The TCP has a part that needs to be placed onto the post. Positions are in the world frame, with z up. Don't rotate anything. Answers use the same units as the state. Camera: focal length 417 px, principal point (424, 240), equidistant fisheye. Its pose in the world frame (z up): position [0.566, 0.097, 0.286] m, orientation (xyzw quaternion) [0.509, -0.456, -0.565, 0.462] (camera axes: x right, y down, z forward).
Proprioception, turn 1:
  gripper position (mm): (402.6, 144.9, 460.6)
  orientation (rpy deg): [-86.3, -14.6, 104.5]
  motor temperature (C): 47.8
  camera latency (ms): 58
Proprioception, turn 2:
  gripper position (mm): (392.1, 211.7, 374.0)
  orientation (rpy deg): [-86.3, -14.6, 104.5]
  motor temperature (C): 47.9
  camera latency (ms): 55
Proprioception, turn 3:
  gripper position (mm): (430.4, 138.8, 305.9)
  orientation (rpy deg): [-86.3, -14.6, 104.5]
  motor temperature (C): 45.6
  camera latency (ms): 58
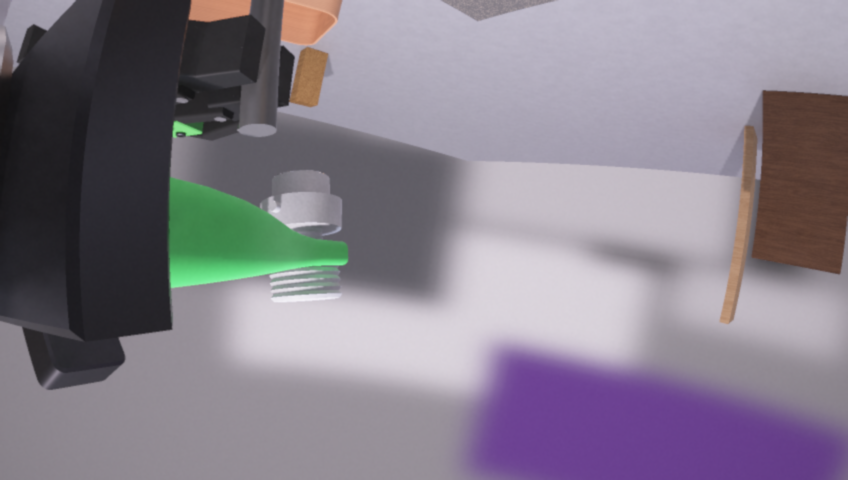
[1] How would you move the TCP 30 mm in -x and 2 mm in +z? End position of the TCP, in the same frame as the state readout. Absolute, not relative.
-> (400.4, 138.8, 307.9)

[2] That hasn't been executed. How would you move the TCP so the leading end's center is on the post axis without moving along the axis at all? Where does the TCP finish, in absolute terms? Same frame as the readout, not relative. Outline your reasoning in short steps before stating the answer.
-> Now at (430.4, 138.8, 305.9)
Move by (22.8, 6.3, -1.5)
x: 430.4 + 22.8 = 453.2
y: 138.8 + 6.3 = 145.1
z: 305.9 - 1.5 = 304.4
Final answer: (453.2, 145.1, 304.4)

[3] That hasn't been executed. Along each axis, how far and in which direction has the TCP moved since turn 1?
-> (27.8, -6.1, -154.7)
